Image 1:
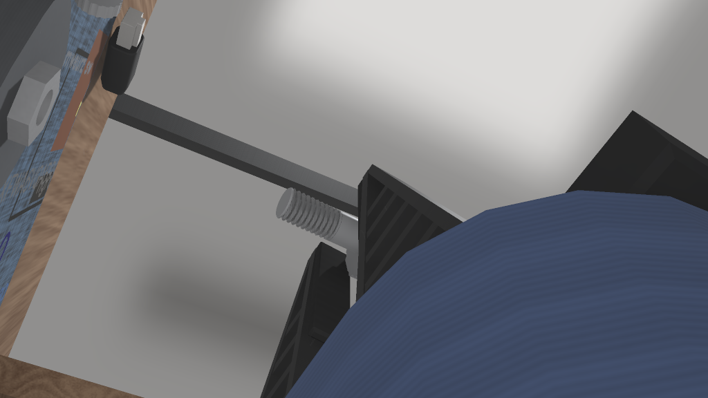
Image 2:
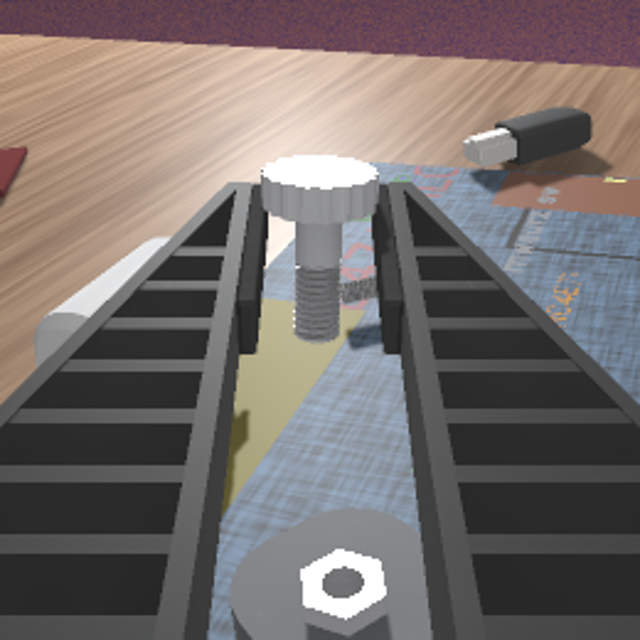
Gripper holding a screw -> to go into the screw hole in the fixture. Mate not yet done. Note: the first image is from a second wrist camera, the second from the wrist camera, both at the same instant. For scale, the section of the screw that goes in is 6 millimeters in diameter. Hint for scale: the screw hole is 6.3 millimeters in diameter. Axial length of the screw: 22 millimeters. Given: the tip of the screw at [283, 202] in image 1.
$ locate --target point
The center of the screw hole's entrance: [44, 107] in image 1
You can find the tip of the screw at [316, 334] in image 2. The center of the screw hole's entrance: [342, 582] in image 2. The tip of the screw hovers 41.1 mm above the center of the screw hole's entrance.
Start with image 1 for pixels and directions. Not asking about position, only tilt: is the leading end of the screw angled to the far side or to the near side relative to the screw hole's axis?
Near side

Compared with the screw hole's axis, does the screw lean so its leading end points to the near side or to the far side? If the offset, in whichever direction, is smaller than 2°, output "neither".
Near side

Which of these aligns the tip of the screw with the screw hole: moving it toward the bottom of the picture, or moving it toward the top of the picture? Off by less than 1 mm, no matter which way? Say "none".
none

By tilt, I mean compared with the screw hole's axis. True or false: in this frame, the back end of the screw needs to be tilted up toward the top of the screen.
True

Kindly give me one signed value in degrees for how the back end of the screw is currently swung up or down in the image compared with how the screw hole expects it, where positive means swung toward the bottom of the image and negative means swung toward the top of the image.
+3.3°

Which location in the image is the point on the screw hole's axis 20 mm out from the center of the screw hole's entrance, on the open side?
[166, 155]

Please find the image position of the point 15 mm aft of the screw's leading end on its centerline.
[355, 235]

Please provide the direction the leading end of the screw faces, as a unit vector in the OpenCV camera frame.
[-0.83, -0.41, -0.37]

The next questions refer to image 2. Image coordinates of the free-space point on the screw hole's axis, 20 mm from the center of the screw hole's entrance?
[330, 468]

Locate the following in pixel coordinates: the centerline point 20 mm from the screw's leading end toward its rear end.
[320, 184]

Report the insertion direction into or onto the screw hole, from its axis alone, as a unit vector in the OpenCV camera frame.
[0.09, 0.93, 0.37]

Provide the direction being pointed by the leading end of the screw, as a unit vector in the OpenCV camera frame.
[-0.02, 0.96, 0.28]

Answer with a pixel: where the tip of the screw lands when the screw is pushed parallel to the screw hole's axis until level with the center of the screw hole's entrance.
[343, 582]

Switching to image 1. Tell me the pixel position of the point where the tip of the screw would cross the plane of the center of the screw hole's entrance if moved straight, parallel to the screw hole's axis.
[44, 108]

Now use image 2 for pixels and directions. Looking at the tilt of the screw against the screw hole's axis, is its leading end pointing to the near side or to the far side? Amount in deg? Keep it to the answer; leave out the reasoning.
Near side, 5.0°

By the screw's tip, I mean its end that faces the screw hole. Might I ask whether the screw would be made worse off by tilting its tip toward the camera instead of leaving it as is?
Yes
